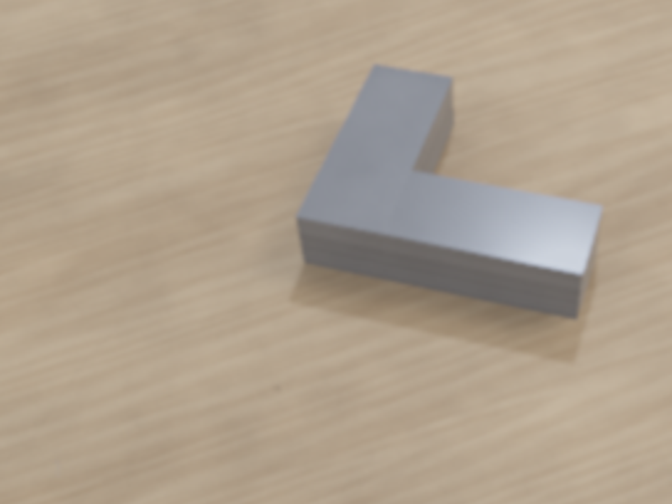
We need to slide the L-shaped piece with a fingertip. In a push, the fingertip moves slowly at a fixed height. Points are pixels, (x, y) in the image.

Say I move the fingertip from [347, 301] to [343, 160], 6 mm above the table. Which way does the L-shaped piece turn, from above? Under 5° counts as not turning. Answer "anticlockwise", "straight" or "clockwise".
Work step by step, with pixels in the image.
In the image, it goes mostly up.
The center of mass is at [428, 200]. Projected to the push's height, it's at [429, 210].
The push's line passes left of the center of mass.
Pushing up, left of the center of mass, turns it clockwise.
Answer: clockwise
